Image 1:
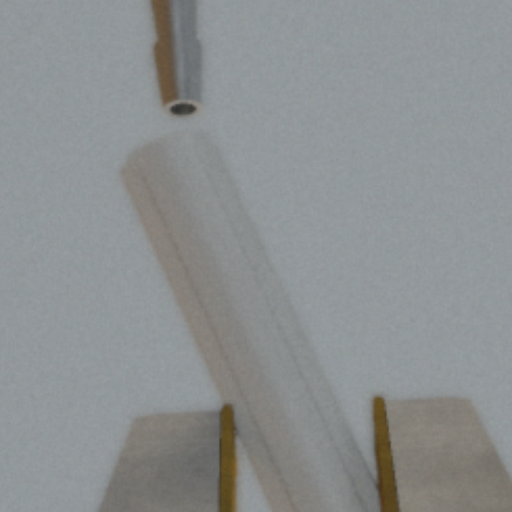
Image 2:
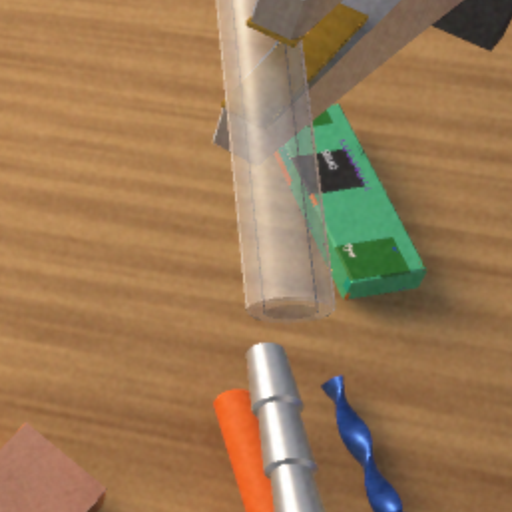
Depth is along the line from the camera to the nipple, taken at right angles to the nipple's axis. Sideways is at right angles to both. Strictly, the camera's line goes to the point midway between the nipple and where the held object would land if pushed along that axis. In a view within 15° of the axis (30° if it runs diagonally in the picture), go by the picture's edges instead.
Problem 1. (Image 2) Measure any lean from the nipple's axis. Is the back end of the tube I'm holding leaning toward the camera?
Yes.
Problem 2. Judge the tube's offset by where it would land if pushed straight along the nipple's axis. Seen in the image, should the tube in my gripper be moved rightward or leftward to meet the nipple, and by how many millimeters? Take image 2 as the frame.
Leftward, 2.8 mm
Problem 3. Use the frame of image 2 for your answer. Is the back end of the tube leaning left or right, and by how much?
Right, 6°
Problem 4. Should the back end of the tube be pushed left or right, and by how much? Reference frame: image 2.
Left, 6°
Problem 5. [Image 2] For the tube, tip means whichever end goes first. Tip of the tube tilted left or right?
Left
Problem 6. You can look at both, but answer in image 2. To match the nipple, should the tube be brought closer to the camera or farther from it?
Closer
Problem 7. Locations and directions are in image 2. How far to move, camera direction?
2.6 mm toward the camera.
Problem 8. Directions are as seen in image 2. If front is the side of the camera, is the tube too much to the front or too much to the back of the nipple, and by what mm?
Too much to the back, 2.6 mm.
